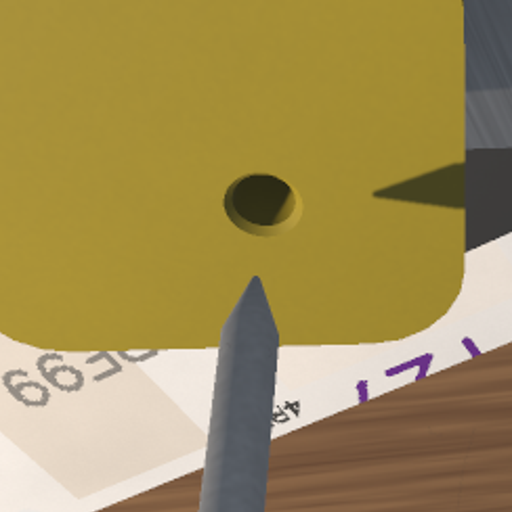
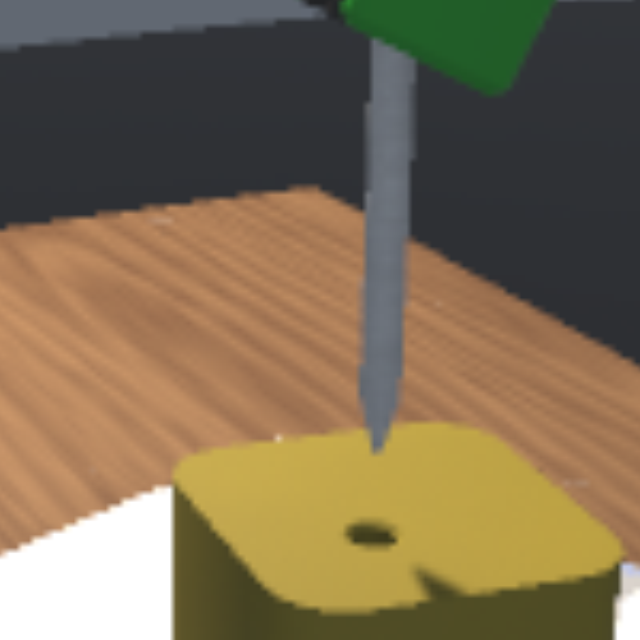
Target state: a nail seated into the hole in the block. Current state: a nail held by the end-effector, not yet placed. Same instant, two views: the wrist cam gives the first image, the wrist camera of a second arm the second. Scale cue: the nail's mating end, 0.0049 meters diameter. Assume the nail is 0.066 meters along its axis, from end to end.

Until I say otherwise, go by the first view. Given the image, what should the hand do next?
It's lined up and straight, so guide it straight in.
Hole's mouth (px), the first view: [263, 205]
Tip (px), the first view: [256, 279]
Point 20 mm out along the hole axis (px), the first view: [248, 356]
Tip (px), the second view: [377, 454]
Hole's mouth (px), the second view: [373, 534]
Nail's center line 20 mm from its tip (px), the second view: [384, 294]
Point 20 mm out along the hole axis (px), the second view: [380, 378]
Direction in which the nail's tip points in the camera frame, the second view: [-0.02, 0.86, 0.51]
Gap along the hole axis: 10 mm
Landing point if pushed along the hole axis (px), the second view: [373, 534]
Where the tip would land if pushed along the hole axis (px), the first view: [263, 205]
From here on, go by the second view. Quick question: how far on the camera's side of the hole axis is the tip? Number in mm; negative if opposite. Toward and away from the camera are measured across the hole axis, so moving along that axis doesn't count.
0
